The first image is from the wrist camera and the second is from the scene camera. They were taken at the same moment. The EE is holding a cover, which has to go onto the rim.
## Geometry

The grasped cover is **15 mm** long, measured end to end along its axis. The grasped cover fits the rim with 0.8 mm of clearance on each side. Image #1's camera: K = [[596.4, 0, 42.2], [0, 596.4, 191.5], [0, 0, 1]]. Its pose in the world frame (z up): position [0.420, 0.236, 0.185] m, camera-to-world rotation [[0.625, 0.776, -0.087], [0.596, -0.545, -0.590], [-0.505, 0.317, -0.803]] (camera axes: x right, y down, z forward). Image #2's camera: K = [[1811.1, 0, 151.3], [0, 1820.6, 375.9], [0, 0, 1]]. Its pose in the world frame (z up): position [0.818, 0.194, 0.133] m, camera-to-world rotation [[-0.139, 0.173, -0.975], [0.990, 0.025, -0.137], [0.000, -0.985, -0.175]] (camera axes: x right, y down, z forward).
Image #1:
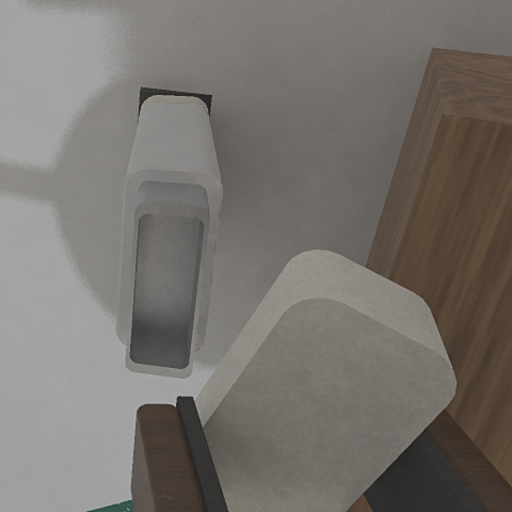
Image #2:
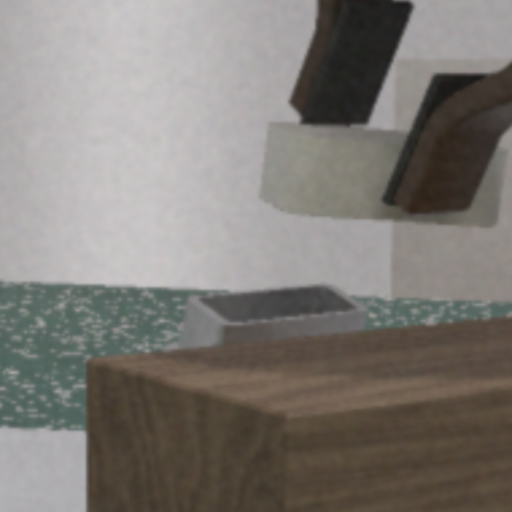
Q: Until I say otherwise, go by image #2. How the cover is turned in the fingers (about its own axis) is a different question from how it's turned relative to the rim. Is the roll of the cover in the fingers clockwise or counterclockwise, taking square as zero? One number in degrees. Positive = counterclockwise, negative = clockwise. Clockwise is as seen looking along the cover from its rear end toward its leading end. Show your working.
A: Across its leading end, its midline runs from (268, 204) to (484, 218)
Square in the fingers, that would run from (290, 213) to (459, 210)
So it's rolled about 22° clockwise
Answer: -22
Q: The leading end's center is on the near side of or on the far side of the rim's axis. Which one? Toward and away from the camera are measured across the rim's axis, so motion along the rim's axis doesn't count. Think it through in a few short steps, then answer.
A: Image #2: leading end at (378, 211), rim at (279, 303)
Image #1: leading end at (286, 387), rim at (164, 295)
Let g be the gap along the axis, d the offset away from image #2's camera, and s the offset to the right in image #2
s ≈ 15.0 mm
In image #2 it looks 21.9 mm out along the axis: 0.93 g + 0.37 d - 0.01 s = 21.9
In image #1 it looks 12.6 mm out along the axis: 0.51 g - 0.63 d - 0.59 s = 12.6
Solving: g = 28.2 mm, d = -11.2 mm
Answer: Near side
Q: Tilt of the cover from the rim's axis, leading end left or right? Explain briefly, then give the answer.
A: Leading end at (378, 211)
10 mm back along its center line: (385, 161)
If it were straight, that would be at (390, 163)
The difference has a component of 5.3 px left
At about 5.15 px/mm, that's 5.3 / 5.15 = 1.0 mm
Its rear end leans asin(1.0 / 10) = 6° that way, so its leading end points right
Answer: Right
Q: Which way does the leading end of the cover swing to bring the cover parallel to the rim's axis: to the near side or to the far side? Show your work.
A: If it were straight, the cover would be seen about 72° from end-on
It's seen about 81° from end-on
Its rear end leans 81 - 72 = 9° to the far side, so its leading end points to the near side
Answer: Far side
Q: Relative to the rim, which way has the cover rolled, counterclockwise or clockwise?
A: Clockwise
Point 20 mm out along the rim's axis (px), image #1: (162, 354)
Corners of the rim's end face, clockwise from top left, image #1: (135, 201), (211, 207), (191, 379), (124, 371)
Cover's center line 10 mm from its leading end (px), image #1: (284, 430)
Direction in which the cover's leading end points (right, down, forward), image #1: [0.38, -0.30, 0.87]
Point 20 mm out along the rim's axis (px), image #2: (300, 214)
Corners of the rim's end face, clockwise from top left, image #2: (183, 296), (330, 282), (371, 310), (223, 326)
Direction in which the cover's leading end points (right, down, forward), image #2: [-0.11, 0.96, 0.26]
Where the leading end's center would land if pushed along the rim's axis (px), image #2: (345, 340)
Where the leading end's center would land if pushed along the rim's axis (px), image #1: (262, 292)
